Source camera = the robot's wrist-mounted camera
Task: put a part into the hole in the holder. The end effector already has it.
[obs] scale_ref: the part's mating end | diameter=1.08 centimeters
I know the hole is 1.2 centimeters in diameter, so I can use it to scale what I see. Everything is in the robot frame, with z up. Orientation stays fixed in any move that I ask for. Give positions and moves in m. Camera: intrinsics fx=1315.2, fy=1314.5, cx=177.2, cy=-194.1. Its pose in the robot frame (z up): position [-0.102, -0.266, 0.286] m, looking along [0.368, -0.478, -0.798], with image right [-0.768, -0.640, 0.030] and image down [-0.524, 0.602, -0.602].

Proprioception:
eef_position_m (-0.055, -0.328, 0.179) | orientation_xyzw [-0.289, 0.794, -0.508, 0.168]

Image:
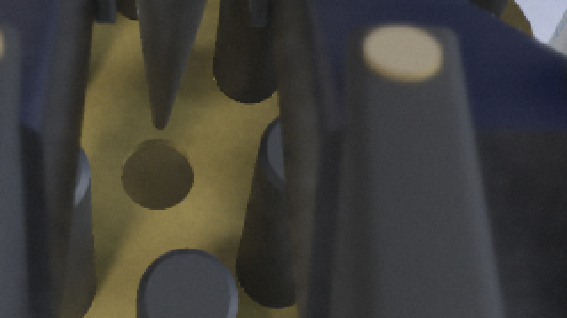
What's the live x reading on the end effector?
-0.055
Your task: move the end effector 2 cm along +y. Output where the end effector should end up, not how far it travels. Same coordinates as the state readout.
(-0.055, -0.308, 0.179)
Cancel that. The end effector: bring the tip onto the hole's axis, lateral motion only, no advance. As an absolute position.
(-0.051, -0.333, 0.179)
